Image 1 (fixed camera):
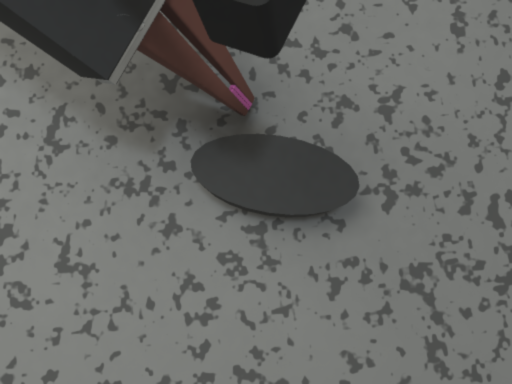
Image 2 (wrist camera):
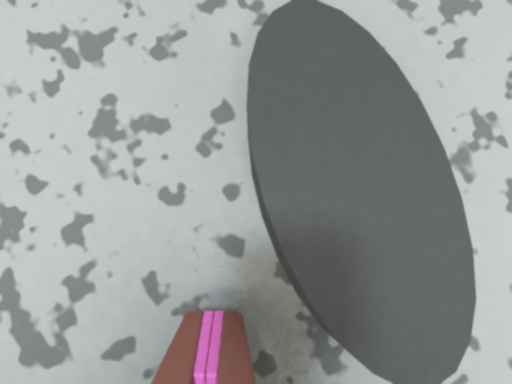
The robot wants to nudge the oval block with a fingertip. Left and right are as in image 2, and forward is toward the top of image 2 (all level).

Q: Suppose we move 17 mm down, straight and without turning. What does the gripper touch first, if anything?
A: The table

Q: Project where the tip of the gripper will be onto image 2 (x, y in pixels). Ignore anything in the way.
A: (220, 308)
